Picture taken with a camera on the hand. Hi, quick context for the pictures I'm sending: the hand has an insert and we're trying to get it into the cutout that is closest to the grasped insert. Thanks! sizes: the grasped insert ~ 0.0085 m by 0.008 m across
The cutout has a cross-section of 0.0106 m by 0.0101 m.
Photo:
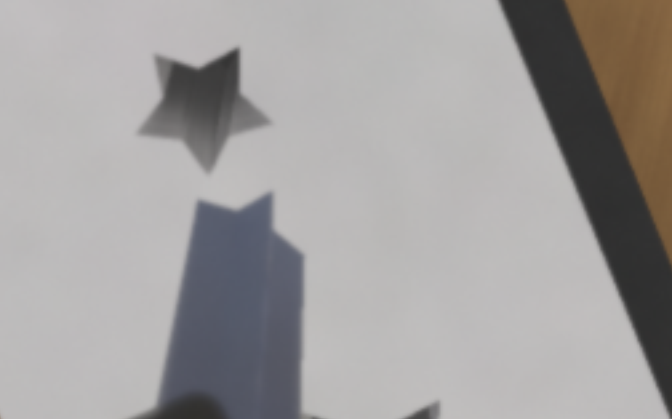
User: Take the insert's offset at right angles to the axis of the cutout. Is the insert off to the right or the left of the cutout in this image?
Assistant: The right
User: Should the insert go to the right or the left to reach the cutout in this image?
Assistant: The left
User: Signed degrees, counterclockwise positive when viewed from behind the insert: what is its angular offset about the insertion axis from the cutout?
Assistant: +2
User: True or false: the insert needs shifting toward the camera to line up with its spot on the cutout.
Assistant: True
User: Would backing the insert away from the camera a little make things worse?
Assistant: Yes
